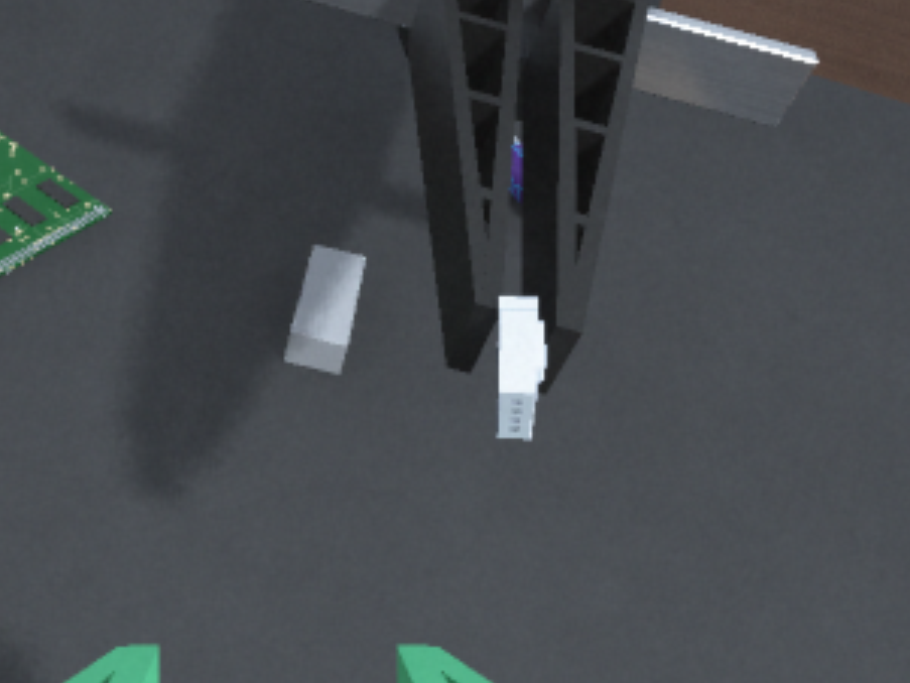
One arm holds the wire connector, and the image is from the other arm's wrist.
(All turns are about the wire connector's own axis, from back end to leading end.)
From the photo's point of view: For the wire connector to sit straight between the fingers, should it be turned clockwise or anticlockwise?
clockwise
